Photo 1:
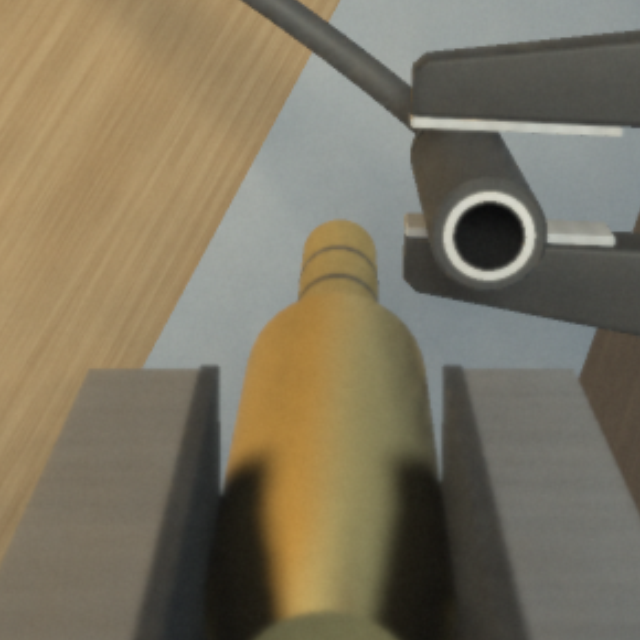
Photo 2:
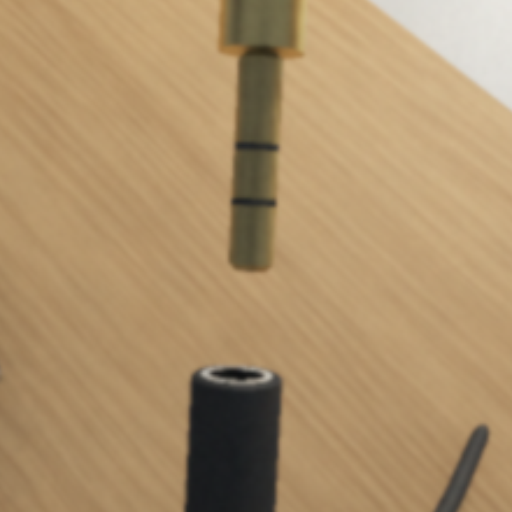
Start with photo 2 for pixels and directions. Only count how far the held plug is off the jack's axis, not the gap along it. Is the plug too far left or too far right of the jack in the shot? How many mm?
Right, 1.1 mm
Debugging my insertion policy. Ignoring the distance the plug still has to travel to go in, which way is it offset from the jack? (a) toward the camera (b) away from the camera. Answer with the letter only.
b
